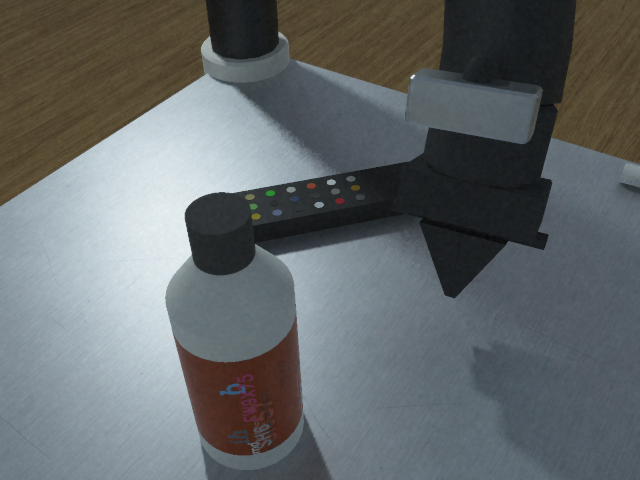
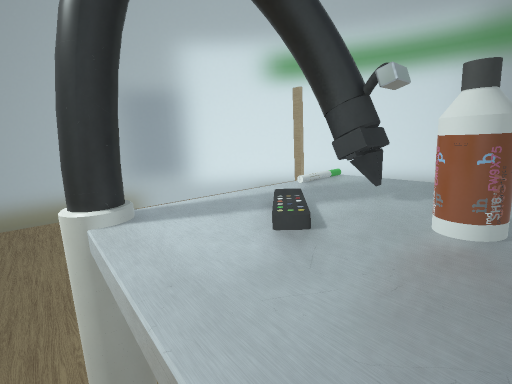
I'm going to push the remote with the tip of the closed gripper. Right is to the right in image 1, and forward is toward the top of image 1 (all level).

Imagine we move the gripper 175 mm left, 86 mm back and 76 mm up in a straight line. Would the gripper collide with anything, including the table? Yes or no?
Yes
